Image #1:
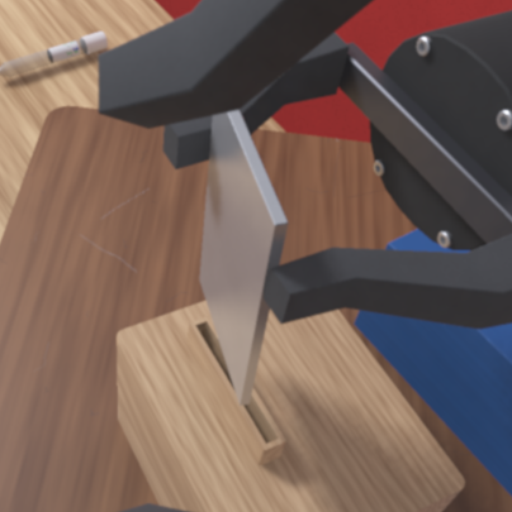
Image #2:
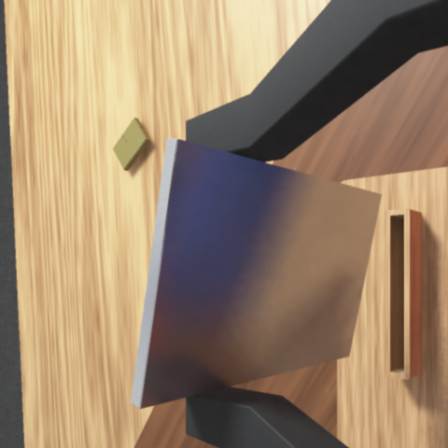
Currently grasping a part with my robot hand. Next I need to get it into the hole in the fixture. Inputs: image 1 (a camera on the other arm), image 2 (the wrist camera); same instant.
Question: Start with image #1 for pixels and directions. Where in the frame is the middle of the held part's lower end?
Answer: (223, 338)
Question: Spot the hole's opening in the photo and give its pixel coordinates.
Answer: (234, 378)
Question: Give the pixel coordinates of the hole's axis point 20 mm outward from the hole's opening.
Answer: (242, 346)
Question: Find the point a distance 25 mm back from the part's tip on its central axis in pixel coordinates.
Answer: (229, 293)
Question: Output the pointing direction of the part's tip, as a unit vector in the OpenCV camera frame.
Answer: [-0.02, 0.58, 0.81]
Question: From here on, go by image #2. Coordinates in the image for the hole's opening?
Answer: (396, 293)
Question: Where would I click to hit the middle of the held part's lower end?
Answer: (361, 276)
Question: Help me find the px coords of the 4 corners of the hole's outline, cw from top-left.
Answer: (389, 215), (403, 214), (403, 373), (389, 371)
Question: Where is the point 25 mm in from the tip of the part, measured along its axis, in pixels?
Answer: (318, 276)
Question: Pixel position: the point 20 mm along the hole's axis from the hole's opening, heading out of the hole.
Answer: (371, 295)
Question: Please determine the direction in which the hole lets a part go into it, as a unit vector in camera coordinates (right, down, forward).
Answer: [0.62, 0.00, 0.78]
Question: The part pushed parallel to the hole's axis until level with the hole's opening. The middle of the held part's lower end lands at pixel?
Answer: (385, 276)
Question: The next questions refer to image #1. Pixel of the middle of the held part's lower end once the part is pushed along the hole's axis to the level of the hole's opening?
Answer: (217, 369)
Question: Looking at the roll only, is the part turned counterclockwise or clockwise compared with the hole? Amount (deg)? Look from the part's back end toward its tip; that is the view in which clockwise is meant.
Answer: 12° clockwise
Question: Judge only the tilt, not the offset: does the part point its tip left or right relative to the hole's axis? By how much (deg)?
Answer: 2° right
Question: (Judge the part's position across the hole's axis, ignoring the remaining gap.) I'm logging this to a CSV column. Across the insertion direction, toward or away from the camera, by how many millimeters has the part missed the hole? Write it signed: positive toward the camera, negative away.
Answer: -2.2
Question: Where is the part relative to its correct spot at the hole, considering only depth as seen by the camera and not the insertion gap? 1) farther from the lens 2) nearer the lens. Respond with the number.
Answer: 1
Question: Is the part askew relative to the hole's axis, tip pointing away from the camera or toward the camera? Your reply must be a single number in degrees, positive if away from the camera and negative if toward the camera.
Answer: 2
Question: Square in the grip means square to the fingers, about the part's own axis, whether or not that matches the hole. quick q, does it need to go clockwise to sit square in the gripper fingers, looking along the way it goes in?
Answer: no
